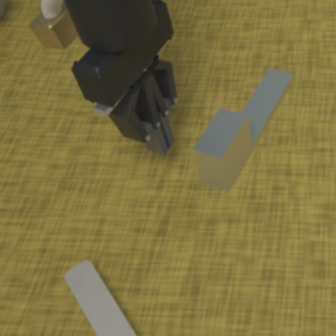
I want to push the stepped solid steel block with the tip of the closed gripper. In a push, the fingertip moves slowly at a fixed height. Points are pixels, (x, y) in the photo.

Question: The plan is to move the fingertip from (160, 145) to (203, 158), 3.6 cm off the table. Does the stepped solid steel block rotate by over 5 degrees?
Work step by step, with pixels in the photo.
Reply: In the photo, it goes mostly right.
The center of mass is at (236, 136). Projected to the push's height, it's at (233, 124).
The push's line passes below the center of mass.
Pushing right, below the center of mass, turns it counterclockwise.
Answer: Yes.
